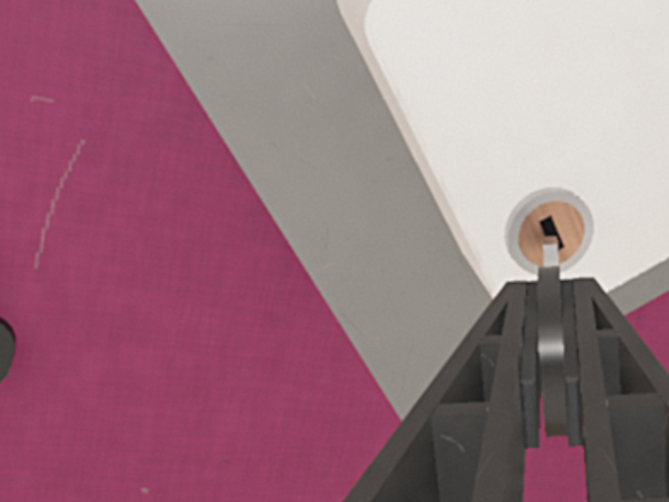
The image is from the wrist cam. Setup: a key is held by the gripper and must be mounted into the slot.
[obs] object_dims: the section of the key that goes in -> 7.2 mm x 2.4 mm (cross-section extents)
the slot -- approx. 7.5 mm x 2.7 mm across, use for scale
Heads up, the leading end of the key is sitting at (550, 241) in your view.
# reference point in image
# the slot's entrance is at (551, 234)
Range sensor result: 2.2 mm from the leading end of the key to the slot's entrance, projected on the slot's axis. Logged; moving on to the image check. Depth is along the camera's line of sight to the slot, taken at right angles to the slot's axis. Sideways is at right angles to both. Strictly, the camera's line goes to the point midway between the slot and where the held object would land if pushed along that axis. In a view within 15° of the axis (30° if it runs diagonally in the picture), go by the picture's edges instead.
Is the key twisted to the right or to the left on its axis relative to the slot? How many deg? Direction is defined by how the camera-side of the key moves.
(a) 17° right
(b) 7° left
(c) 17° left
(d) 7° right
a
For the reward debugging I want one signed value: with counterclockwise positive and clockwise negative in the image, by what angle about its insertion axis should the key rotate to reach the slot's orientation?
17°
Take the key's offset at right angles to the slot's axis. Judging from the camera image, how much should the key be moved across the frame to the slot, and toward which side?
1.1 mm toward the right
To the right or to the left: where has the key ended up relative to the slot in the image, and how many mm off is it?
To the left, 1.1 mm
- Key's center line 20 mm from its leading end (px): (552, 306)
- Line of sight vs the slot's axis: 31°
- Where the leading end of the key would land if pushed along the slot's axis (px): (546, 237)
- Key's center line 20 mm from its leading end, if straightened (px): (593, 288)
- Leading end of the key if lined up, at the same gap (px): (556, 238)
